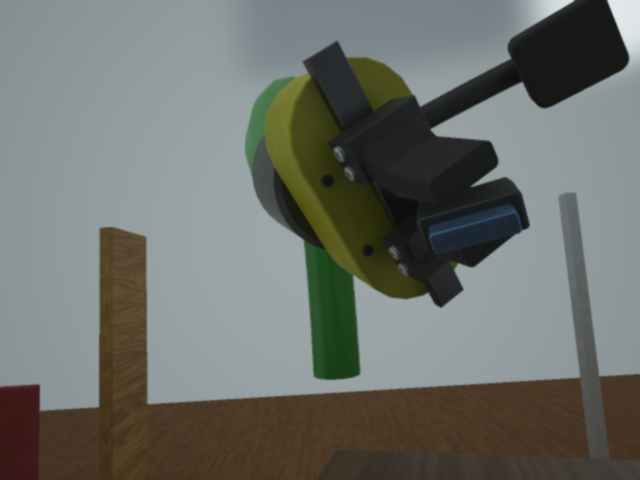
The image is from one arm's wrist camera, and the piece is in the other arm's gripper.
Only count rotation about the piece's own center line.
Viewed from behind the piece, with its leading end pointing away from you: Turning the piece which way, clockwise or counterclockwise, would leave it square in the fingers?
Clockwise
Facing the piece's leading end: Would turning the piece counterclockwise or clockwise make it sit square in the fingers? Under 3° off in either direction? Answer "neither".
Counterclockwise
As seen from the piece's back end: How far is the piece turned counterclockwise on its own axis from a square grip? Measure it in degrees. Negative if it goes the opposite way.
7.2
